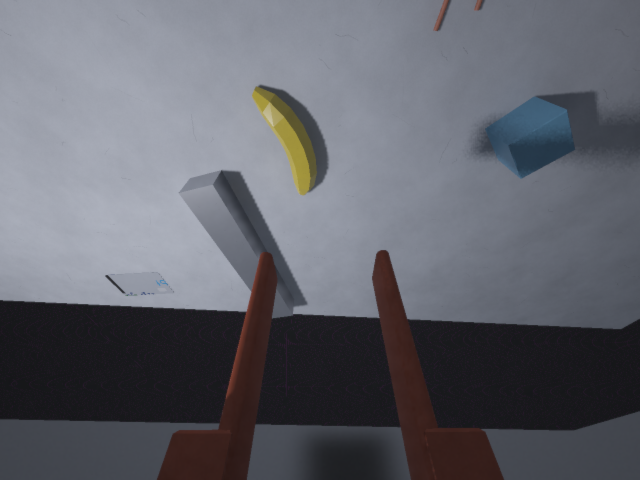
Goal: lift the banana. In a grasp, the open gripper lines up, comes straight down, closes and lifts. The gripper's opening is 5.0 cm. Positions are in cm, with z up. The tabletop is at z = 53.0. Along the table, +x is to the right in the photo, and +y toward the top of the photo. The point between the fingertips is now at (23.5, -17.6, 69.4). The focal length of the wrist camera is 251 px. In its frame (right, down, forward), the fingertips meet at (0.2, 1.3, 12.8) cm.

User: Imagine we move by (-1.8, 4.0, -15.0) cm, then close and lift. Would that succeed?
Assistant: No

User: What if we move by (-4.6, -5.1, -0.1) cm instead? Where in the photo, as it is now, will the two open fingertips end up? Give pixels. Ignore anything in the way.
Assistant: (214, 317) and (291, 316)

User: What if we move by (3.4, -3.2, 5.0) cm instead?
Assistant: (344, 397) and (456, 396)

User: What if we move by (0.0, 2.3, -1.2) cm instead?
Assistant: (273, 215) and (376, 213)

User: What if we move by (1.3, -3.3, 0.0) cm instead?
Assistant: (303, 303) and (386, 302)

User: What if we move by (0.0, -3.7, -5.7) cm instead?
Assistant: (290, 243) and (355, 242)

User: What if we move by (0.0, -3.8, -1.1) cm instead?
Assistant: (284, 293) and (362, 292)

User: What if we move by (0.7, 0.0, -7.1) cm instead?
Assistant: (298, 192) and (368, 190)

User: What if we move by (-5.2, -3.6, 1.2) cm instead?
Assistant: (190, 324) and (277, 322)
